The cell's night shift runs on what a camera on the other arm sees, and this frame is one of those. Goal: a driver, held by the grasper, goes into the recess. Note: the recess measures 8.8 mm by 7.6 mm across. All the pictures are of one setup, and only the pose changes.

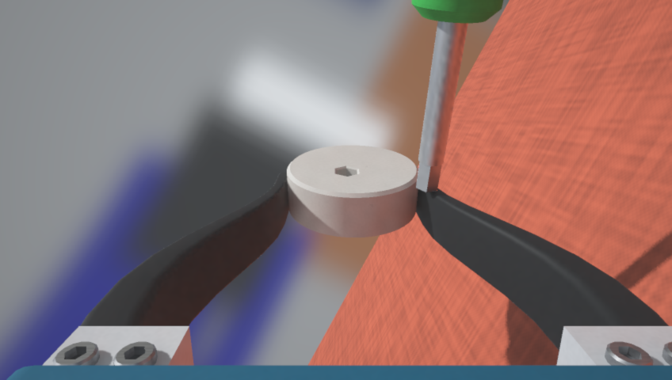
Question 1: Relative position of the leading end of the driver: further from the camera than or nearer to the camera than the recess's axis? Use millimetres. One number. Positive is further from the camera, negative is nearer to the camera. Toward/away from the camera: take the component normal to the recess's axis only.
-11.6

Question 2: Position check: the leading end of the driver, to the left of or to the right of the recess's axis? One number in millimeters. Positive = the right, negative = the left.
27.5

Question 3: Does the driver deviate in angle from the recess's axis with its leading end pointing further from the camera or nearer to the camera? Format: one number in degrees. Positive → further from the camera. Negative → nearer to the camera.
6
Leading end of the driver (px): [426, 187]
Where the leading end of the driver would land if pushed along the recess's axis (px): [426, 188]

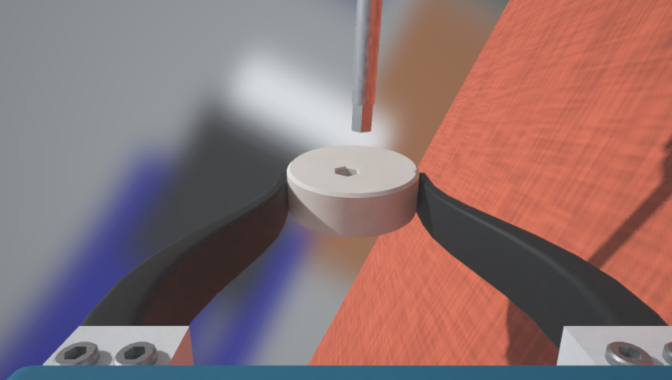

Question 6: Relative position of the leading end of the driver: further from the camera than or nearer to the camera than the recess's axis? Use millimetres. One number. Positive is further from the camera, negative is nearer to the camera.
2.4

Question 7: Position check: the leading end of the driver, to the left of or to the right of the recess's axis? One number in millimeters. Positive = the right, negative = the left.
4.8

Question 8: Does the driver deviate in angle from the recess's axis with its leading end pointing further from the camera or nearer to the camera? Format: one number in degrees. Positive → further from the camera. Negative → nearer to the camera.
0
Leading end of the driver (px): [361, 130]
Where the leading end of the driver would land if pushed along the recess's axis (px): [360, 168]

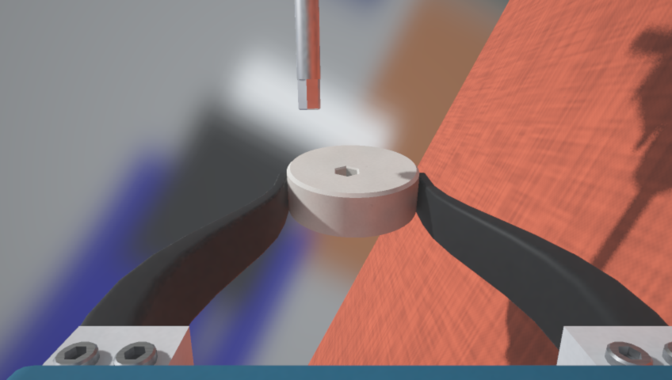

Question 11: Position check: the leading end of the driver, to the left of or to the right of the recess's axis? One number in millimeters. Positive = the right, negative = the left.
-12.9

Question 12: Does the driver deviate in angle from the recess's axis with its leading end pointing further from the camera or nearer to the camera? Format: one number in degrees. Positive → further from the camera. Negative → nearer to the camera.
-13
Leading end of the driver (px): [309, 109]
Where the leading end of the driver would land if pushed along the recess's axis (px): [311, 171]

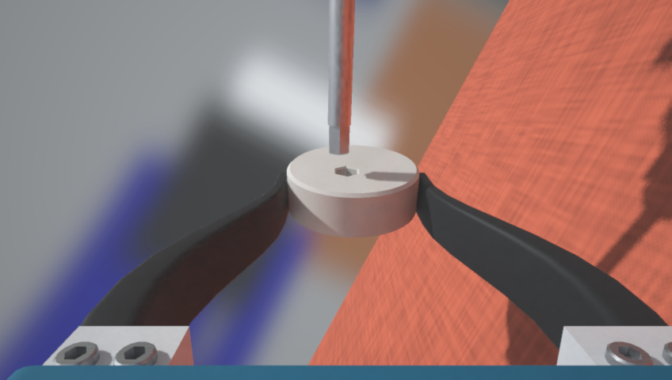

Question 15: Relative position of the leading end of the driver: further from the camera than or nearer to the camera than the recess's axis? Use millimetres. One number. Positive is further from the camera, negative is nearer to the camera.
-2.9

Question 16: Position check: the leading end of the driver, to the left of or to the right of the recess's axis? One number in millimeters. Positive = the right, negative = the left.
-3.0

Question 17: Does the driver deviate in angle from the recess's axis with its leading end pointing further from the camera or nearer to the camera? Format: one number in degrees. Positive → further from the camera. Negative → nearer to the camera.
-3
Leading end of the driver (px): [338, 152]
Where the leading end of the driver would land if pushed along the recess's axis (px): [338, 174]
